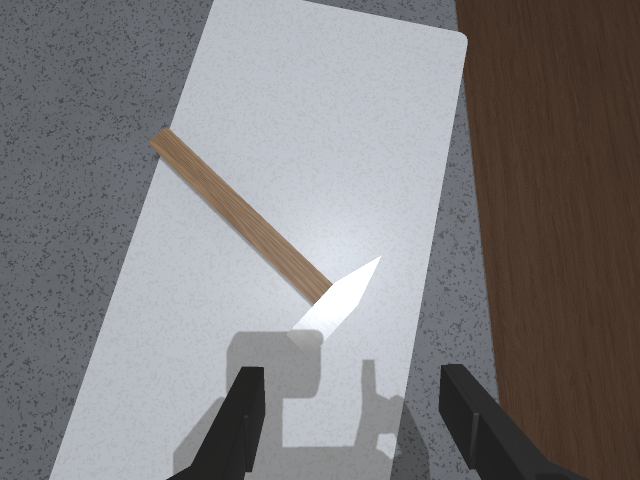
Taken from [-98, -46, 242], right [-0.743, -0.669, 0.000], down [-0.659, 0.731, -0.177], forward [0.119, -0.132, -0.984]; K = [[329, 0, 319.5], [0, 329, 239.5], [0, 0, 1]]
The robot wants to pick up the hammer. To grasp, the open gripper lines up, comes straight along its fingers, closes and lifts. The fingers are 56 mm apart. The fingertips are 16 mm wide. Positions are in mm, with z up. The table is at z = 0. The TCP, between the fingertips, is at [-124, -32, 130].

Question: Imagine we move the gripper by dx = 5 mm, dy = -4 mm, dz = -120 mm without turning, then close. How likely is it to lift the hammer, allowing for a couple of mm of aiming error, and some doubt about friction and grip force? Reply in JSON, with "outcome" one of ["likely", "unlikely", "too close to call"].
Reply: {"outcome": "unlikely"}
